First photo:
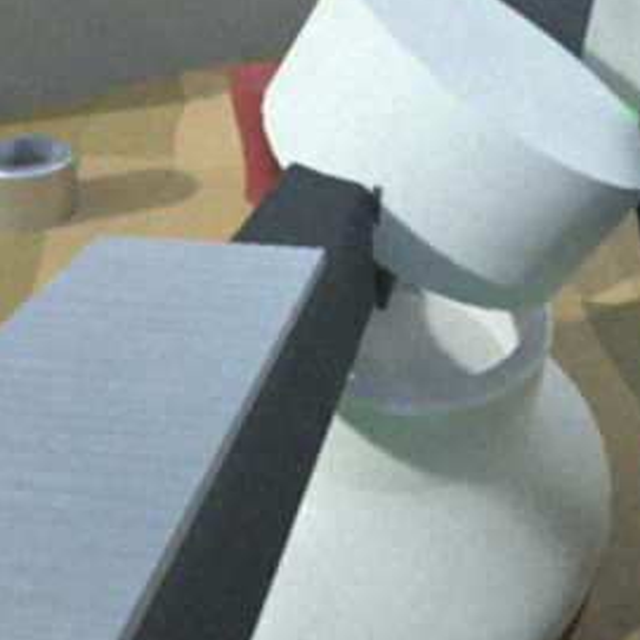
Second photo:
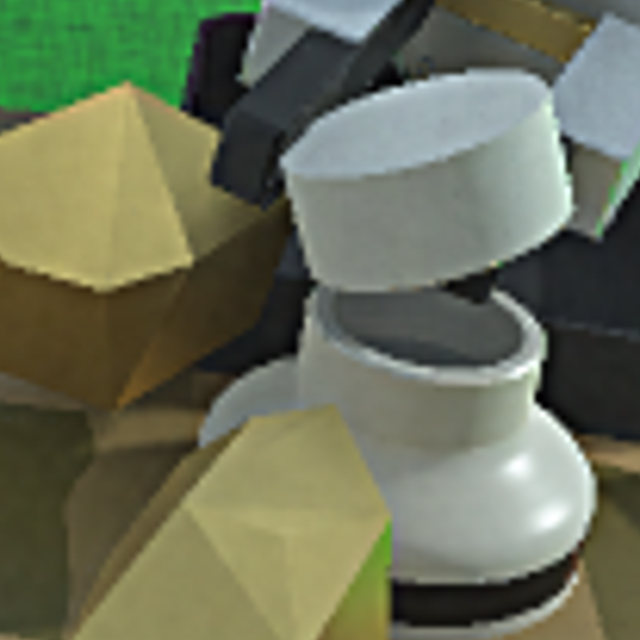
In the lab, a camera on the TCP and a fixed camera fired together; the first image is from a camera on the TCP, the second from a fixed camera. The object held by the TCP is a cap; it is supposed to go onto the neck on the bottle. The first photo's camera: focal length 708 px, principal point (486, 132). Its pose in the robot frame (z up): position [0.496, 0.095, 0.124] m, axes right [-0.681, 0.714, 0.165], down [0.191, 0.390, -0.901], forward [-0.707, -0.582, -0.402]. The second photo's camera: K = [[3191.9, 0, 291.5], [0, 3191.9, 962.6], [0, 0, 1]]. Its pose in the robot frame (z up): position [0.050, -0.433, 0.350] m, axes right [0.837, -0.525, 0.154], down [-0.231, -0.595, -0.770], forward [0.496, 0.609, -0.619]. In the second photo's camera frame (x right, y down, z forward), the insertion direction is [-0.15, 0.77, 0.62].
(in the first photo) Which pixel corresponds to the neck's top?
(406, 293)

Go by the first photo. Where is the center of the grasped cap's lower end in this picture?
(425, 175)

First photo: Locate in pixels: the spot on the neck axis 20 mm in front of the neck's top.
(422, 187)

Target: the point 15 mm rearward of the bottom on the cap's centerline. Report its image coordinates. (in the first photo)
(479, 102)

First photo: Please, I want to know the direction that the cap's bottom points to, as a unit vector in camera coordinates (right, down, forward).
[-0.56, 0.74, 0.36]

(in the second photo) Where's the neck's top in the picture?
(427, 320)

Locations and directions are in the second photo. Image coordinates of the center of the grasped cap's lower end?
(440, 236)

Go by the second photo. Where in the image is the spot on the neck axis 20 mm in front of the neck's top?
(445, 231)

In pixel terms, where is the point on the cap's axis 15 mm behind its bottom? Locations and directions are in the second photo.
(423, 164)

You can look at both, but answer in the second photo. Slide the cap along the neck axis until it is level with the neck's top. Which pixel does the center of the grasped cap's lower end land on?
(422, 327)

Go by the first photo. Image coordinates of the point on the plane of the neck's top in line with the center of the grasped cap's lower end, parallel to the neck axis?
(410, 281)

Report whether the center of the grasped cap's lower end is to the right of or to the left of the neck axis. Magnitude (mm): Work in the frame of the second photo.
0.7 mm left

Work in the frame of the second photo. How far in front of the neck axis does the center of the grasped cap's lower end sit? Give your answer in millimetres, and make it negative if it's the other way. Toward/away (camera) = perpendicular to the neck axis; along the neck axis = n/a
3.3

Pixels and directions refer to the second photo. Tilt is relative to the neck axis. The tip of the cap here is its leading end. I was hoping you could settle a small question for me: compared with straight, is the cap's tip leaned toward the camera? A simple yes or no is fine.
Yes

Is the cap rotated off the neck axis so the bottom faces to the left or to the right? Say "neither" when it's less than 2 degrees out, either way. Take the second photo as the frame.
right
